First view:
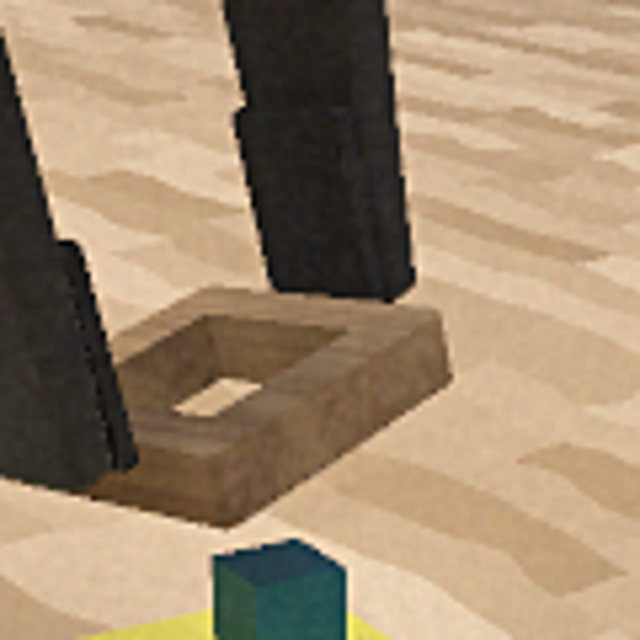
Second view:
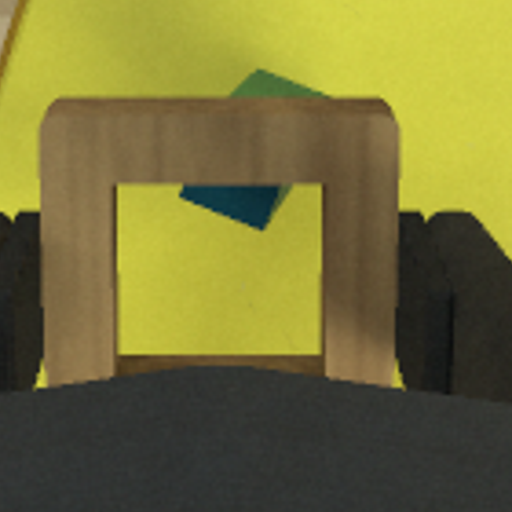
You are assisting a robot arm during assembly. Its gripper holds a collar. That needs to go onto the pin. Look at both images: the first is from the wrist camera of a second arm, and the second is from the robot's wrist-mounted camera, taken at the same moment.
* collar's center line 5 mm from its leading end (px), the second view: [219, 282]
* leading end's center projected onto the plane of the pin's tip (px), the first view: [230, 550]
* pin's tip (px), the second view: [236, 173]
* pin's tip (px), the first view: [277, 561]
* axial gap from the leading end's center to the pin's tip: 10.1 mm

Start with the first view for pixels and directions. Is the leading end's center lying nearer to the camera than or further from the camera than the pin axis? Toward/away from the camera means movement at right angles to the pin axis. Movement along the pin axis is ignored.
further

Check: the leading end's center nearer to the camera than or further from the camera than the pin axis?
further

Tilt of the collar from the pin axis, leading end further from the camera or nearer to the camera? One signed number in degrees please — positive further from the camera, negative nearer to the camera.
6

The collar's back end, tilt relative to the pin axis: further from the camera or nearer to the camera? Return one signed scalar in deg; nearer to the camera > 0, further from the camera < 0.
6
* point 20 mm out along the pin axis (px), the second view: [184, 236]

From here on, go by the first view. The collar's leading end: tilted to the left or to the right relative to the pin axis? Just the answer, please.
right

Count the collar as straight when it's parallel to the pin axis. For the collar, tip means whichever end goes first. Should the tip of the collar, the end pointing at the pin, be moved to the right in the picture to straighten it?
No
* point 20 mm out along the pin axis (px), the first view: [269, 315]
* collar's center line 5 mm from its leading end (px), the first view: [211, 373]
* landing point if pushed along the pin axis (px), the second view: [242, 225]
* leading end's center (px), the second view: [219, 259]
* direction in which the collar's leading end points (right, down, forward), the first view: [0.22, 0.89, 0.40]
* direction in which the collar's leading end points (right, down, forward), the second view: [0.00, -0.23, 0.97]
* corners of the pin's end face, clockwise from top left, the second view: [208, 113], [295, 148], [263, 232], [178, 197]

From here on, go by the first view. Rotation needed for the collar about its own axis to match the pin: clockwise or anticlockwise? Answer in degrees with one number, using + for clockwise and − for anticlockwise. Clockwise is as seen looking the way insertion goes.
19

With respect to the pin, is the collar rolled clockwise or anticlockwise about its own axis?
anticlockwise
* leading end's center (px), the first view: [225, 430]

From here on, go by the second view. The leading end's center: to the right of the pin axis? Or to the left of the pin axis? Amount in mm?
right, 0.6 mm
